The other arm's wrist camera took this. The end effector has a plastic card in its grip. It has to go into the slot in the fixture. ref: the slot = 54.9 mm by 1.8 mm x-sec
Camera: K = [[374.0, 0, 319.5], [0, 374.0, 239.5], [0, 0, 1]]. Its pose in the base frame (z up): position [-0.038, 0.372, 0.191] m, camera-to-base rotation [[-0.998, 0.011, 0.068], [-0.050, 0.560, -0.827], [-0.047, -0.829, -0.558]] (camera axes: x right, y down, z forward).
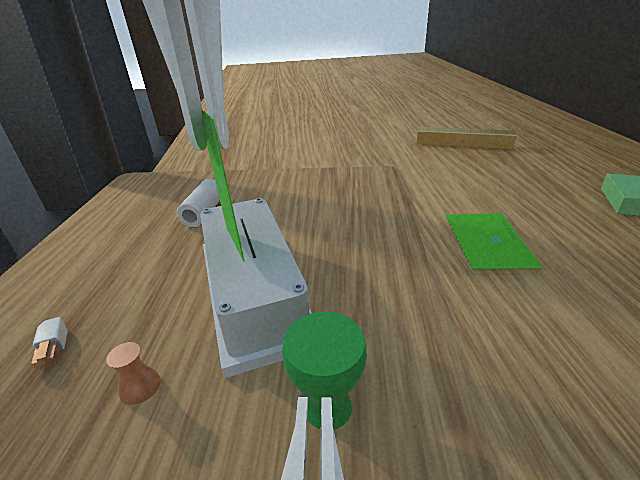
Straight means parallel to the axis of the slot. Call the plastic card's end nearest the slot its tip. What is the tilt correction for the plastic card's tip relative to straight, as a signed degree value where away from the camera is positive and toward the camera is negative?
+6°

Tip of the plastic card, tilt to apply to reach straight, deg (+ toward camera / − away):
-6°

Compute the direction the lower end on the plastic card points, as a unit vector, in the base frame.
[-0.05, 0.10, -0.99]

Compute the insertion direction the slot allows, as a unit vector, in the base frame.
[0.00, 0.00, -1.00]

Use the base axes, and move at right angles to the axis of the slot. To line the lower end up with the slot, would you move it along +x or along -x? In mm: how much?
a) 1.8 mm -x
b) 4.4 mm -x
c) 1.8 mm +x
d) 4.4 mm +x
b

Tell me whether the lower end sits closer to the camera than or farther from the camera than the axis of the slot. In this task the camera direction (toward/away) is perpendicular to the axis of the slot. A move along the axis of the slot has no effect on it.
closer

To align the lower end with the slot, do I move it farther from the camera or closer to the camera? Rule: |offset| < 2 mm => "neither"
farther

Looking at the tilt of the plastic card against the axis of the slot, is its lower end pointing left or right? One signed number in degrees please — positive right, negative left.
1

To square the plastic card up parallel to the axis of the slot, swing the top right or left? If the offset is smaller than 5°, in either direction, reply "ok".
ok

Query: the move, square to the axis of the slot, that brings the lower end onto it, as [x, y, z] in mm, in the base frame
[-4.4, -16.7, 0.0]

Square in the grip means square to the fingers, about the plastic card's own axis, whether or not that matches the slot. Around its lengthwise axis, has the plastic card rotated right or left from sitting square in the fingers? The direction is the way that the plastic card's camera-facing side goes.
right

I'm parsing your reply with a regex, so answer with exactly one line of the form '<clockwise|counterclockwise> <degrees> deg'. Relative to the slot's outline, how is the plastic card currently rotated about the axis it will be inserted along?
counterclockwise 5 deg

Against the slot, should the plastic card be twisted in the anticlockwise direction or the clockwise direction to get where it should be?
clockwise

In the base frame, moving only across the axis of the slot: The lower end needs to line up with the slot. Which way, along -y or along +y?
-y
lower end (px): (234, 243)
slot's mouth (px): (247, 236)
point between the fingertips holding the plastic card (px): (212, 148)
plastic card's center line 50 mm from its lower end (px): (218, 172)
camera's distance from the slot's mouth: 27.5 cm
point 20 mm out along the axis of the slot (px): (243, 212)
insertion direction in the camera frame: [0.05, 0.83, 0.56]
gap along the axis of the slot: 5.3 mm
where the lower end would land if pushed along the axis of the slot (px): (236, 250)
